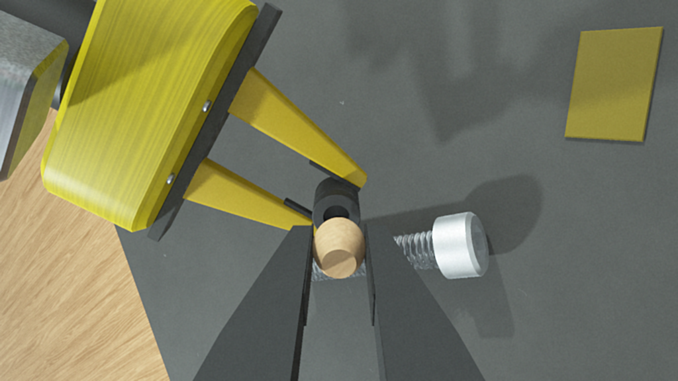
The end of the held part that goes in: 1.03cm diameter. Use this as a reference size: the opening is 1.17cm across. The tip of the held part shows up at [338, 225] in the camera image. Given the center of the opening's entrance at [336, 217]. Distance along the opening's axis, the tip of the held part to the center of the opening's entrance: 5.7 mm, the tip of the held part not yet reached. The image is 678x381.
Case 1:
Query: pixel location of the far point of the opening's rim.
[336, 229]
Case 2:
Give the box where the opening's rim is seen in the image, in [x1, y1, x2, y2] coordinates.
[323, 205, 349, 229]
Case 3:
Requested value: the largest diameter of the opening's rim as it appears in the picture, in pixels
27 px
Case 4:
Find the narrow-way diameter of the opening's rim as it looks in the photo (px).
24 px
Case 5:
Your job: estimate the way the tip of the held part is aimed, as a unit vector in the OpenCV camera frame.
[0.00, -0.40, 0.92]
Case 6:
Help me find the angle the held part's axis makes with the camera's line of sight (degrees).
28°
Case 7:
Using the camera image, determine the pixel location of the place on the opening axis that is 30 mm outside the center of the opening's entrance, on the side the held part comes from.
[336, 254]
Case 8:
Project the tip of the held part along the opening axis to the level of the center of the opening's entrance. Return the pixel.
[338, 219]
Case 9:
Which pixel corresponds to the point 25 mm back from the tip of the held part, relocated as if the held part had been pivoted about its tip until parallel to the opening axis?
[339, 258]
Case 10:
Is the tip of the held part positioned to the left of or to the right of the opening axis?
right
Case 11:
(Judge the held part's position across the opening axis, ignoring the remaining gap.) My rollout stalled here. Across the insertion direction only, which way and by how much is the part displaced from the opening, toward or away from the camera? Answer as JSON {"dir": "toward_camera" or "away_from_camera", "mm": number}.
{"dir": "away_from_camera", "mm": 1}
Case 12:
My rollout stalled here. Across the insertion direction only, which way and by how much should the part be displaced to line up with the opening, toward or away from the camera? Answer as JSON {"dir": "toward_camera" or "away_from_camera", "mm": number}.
{"dir": "toward_camera", "mm": 1}
